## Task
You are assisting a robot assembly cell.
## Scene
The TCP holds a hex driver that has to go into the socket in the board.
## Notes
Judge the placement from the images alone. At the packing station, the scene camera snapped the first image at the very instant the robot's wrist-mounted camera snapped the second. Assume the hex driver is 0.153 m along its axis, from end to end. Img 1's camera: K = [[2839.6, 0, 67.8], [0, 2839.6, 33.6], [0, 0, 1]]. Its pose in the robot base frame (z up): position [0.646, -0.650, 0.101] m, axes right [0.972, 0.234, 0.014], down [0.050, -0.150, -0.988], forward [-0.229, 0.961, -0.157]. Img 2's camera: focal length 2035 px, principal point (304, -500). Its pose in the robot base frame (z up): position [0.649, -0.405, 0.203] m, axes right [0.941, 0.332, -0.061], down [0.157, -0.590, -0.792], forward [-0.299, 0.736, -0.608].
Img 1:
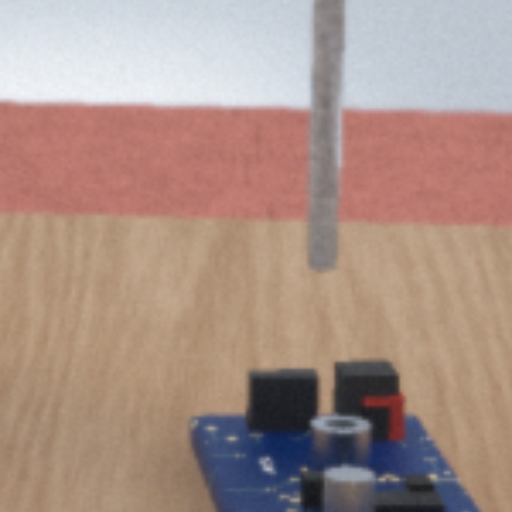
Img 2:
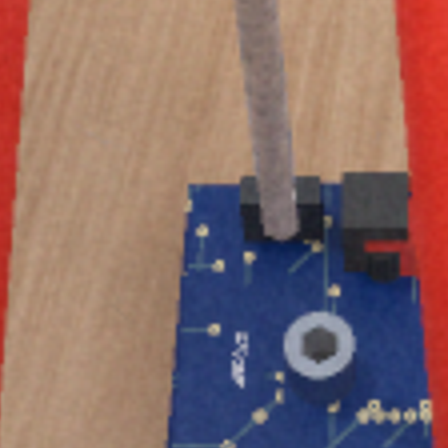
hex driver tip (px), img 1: (321, 268)
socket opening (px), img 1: (340, 424)
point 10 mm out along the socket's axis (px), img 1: (343, 349)
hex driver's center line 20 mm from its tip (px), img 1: (325, 116)
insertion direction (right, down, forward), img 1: [-0.01, 0.99, 0.16]
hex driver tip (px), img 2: (281, 225)
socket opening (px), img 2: (319, 344)
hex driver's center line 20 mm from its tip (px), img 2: (267, 107)
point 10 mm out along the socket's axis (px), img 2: (314, 293)
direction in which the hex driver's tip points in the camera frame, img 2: [0.06, 0.79, 0.61]
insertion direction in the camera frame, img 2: [0.06, 0.79, 0.61]
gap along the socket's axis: 20 mm
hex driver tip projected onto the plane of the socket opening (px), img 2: (293, 331)
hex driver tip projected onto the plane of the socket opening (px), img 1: (317, 420)
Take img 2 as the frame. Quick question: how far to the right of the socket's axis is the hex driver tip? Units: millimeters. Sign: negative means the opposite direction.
-3
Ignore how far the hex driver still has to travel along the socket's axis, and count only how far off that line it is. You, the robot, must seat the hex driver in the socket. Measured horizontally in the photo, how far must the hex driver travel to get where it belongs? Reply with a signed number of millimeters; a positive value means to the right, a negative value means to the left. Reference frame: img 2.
+3 mm
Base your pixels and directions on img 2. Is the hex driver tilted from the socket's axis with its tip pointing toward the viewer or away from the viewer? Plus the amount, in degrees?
0°
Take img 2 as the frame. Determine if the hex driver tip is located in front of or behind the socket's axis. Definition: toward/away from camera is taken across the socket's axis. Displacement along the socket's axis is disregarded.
behind
